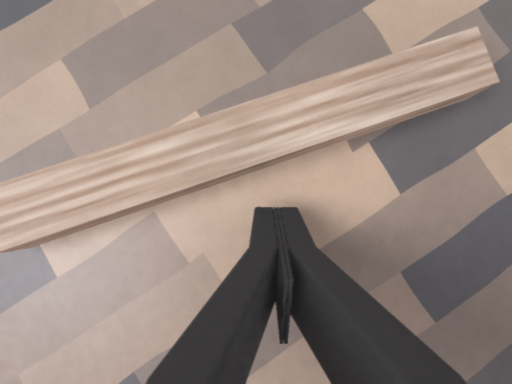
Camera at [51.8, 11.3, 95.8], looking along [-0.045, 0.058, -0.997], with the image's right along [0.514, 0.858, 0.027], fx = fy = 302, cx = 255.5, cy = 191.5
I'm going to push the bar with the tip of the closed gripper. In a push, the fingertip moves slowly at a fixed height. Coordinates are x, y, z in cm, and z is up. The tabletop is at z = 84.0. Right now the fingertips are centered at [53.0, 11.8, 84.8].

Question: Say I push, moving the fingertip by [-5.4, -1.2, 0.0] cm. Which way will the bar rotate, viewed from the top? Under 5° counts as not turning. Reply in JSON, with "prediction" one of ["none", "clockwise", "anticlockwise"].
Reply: {"prediction": "clockwise"}
